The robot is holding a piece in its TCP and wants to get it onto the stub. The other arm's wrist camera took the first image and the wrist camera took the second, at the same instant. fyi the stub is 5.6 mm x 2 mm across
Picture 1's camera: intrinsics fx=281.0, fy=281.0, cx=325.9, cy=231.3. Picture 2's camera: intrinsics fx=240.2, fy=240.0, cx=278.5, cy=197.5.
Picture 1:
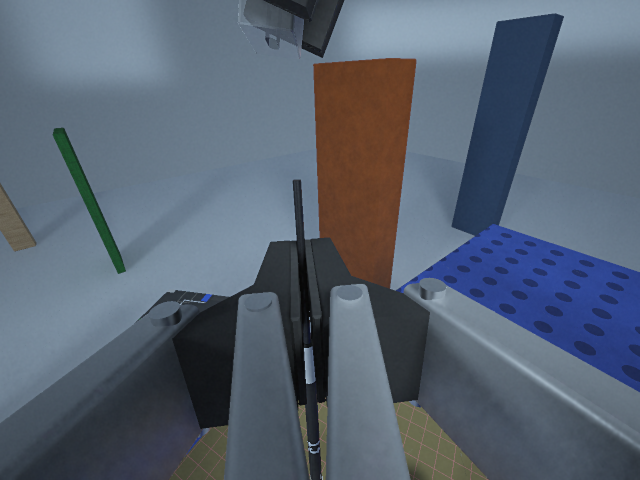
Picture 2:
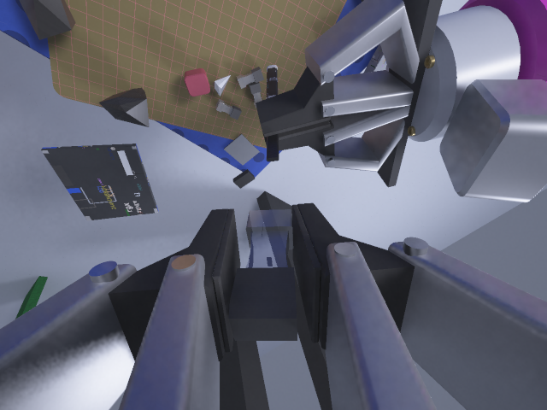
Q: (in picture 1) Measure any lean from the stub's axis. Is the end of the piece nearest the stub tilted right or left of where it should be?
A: left
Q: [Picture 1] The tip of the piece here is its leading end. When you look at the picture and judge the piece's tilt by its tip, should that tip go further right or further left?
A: The tip should go further right.
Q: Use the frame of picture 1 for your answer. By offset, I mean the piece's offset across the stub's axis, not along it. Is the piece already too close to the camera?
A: No
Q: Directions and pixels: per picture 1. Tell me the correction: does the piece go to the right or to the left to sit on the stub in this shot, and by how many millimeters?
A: To the right, 3.5 millimeters
